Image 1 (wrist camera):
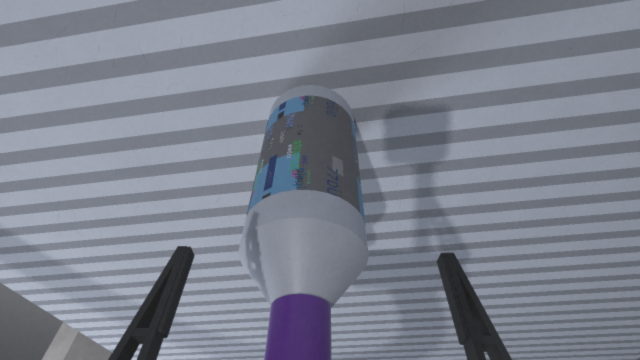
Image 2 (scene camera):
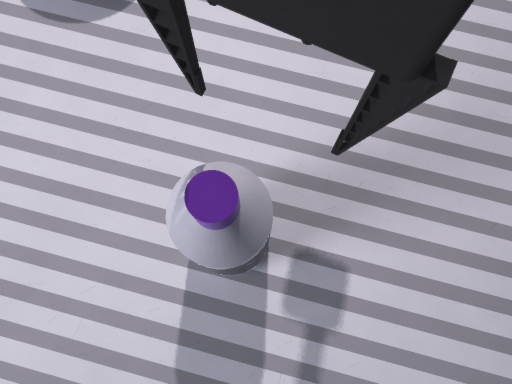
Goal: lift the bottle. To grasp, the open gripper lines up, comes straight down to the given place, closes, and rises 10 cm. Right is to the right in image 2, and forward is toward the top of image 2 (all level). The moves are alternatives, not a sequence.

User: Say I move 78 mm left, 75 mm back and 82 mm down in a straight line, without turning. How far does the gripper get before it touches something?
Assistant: About 57 mm

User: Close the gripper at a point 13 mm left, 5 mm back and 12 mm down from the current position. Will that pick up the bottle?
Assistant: No.

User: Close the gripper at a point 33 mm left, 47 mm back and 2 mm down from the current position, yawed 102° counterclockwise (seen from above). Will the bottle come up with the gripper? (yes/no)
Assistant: yes

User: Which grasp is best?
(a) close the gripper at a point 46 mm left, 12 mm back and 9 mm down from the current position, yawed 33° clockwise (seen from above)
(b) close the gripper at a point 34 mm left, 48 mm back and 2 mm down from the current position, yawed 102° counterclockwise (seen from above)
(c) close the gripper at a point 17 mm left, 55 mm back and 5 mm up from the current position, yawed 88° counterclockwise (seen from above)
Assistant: (b)

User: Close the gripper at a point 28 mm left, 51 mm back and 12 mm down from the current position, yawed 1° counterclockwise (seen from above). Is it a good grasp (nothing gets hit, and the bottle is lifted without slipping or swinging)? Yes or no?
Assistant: Yes

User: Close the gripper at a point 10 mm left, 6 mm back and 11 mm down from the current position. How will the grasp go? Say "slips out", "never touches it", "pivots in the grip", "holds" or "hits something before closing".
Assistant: never touches it
